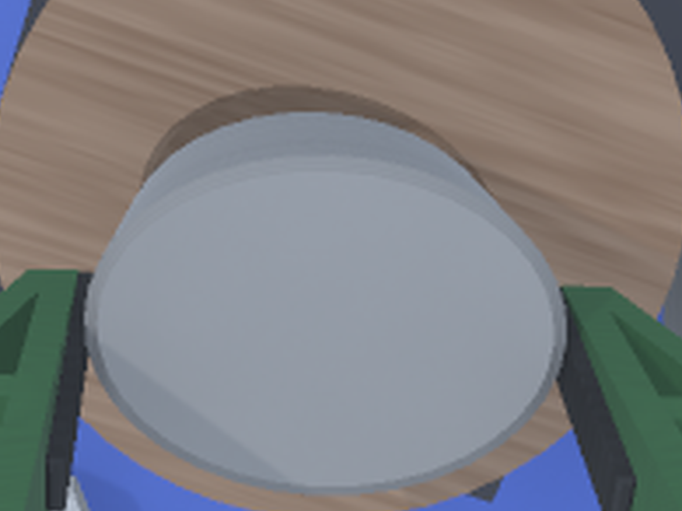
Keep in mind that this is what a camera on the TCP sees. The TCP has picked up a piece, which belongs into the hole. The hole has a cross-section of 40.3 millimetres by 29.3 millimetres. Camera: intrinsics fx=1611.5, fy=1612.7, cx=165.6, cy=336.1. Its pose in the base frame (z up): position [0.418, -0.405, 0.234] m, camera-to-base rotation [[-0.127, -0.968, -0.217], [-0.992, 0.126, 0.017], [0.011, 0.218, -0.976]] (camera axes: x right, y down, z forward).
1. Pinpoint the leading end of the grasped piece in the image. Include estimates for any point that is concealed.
[311, 247]
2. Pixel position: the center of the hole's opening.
[322, 229]
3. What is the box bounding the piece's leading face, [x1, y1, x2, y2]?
[137, 123, 487, 368]
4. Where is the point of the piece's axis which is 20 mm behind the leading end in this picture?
[316, 284]
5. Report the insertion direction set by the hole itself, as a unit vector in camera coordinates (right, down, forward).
[0.05, -0.38, 0.93]
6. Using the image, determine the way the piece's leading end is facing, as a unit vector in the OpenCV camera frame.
[0.06, -0.23, 0.97]
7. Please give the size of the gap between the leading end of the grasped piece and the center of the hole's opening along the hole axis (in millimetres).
9.7
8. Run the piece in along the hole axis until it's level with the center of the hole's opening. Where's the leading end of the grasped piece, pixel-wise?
[307, 219]
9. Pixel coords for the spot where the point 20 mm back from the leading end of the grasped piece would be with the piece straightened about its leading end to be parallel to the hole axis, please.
[318, 316]
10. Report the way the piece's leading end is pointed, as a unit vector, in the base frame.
[0.00, -0.07, -1.00]
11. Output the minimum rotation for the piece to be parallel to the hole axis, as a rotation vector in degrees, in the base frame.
[0, -9, 1]
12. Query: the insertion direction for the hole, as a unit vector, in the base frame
[0.16, -0.08, -0.98]
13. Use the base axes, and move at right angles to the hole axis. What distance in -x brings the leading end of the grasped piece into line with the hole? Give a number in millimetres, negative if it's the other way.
1.3
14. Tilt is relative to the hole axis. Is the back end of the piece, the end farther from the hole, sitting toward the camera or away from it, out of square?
Toward the camera
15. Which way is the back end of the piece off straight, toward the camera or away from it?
Toward the camera, by 9.0°.
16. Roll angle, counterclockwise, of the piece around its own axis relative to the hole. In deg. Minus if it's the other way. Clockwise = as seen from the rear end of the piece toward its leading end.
17.5
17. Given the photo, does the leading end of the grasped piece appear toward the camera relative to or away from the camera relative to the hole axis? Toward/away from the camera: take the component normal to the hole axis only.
Toward
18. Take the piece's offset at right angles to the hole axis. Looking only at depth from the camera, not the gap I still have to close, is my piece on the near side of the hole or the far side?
It's on the near side.
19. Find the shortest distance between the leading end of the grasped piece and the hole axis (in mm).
2.0
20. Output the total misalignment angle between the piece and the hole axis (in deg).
9.0
